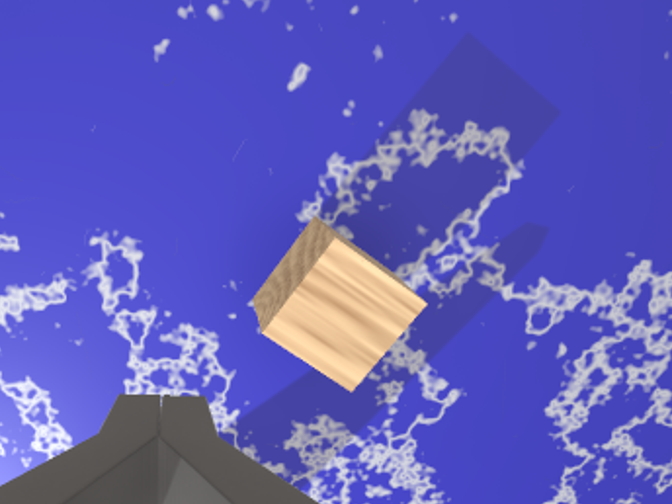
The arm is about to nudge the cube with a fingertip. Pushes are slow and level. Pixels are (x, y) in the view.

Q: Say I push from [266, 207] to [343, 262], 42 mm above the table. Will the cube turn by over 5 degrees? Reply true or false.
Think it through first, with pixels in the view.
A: In the view, it goes mostly right.
The center of mass is at [332, 301]. Projected to the push's height, it's at [339, 312].
The push's line passes above the center of mass.
Pushing right, above the center of mass, turns it clockwise.
Answer: true
